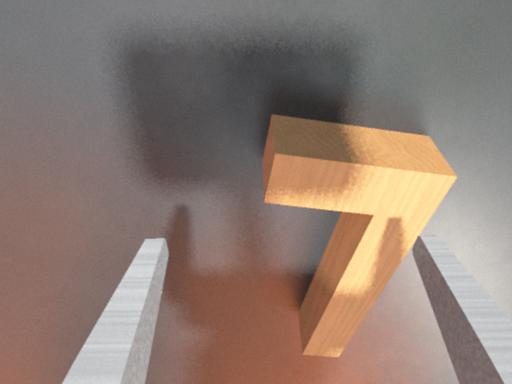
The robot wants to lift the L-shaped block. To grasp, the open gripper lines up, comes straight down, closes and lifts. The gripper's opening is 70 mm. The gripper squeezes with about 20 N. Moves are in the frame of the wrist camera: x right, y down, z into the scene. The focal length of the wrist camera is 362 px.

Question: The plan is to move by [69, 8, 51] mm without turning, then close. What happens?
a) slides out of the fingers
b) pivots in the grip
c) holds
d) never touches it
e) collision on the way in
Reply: e

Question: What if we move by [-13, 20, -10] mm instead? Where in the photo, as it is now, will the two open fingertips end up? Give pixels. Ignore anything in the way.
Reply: [105, 329] and [379, 326]

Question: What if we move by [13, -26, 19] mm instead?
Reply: [220, 157] and [430, 155]
